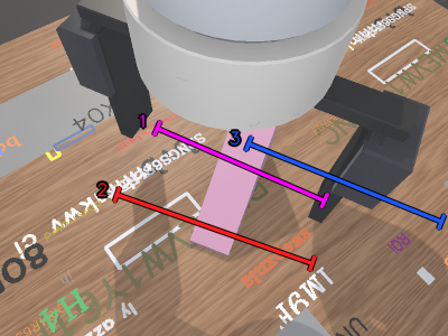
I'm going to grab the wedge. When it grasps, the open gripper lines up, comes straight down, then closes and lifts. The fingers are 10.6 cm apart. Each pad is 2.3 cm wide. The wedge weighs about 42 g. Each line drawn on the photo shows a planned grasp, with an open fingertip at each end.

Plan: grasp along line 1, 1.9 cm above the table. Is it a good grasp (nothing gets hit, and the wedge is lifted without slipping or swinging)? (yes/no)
yes
